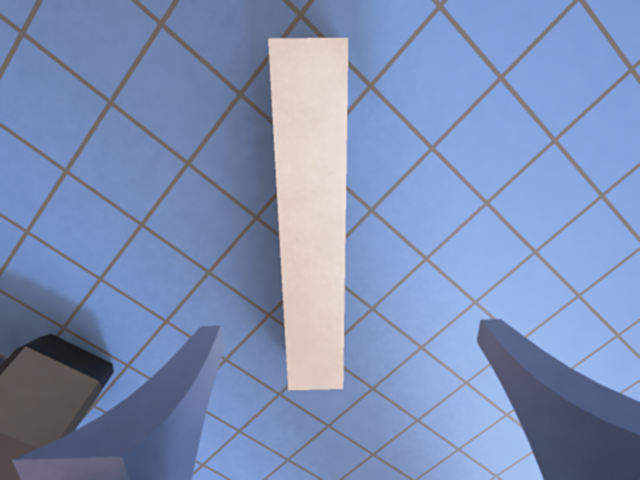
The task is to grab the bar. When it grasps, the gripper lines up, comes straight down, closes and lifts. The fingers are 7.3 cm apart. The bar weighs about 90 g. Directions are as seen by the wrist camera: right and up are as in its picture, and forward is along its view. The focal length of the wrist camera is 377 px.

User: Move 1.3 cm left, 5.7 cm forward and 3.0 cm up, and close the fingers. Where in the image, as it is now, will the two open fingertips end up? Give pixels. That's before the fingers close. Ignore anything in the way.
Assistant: [227, 233] and [393, 230]

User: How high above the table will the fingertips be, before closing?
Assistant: 1.2 cm

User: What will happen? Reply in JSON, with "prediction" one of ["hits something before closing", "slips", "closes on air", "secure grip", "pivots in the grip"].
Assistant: {"prediction": "secure grip"}

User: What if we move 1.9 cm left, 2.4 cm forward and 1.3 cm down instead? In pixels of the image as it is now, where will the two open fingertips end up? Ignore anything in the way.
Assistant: [187, 356] and [396, 351]

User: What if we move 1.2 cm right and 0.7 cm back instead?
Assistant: [260, 343] and [534, 336]

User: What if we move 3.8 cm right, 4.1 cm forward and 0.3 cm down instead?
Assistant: [346, 317] and [530, 312]
